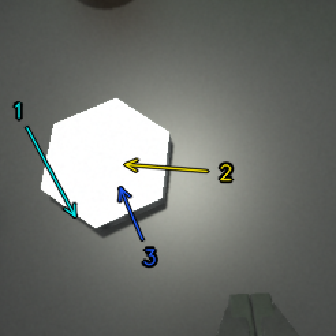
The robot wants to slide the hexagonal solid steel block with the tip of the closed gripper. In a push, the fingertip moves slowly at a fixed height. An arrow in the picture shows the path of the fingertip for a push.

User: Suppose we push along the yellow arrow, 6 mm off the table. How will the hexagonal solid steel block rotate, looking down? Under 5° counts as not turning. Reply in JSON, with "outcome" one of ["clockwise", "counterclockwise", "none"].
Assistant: {"outcome": "none"}
